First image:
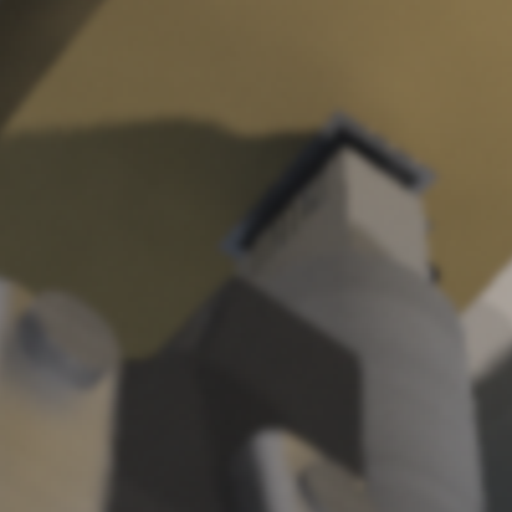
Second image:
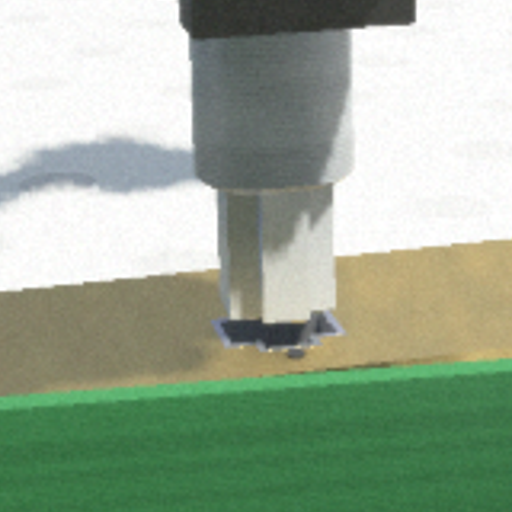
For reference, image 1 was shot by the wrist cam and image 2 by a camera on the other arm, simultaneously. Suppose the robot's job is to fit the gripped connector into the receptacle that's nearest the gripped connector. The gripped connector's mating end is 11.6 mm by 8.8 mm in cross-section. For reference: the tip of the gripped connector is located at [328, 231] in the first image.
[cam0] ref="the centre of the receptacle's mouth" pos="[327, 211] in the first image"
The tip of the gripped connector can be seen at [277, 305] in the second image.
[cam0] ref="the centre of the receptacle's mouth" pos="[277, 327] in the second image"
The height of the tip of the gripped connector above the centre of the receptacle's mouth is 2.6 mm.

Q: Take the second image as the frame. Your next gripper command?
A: It's lined up and straight, so push it straight in.
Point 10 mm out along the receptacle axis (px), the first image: [330, 293]
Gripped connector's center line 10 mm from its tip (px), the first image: [331, 315]
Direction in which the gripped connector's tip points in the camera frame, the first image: [-0.05, -0.59, 0.81]
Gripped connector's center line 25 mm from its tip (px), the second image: [271, 83]
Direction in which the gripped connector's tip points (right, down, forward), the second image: [0.02, 0.95, 0.30]
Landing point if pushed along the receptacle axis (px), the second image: [277, 327]
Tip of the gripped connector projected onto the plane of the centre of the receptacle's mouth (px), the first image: [327, 211]
